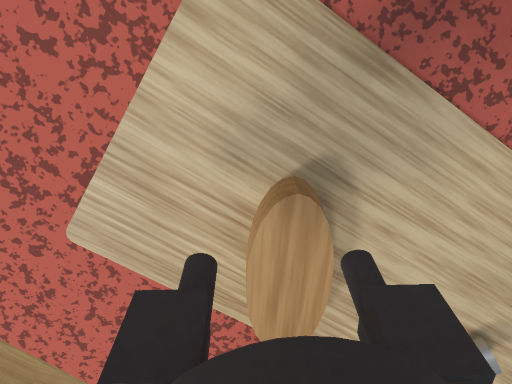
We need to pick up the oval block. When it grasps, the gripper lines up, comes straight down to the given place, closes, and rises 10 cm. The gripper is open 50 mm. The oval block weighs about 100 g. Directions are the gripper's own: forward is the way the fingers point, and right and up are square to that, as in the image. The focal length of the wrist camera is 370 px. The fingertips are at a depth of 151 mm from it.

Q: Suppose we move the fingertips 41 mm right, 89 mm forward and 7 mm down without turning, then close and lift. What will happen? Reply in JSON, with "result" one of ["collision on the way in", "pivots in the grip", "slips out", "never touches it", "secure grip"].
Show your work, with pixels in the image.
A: Open fingertips: (293, 185) and (372, 184)
Their height above the table: 15 mm
Way in: a finger hits the oval block at (292, 199).
Answer: {"result": "collision on the way in"}

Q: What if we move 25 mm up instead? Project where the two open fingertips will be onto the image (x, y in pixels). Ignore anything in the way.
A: (213, 211) and (345, 208)

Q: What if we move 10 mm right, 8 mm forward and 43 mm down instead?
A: (245, 326) and (349, 324)

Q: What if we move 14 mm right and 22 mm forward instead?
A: (252, 234) and (360, 232)

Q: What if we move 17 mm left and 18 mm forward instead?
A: (184, 240) and (294, 237)

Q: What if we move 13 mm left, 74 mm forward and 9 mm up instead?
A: (203, 173) and (290, 172)

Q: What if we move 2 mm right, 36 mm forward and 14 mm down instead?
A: (229, 244) and (326, 242)

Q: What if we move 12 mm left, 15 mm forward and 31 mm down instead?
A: (199, 298) and (303, 295)
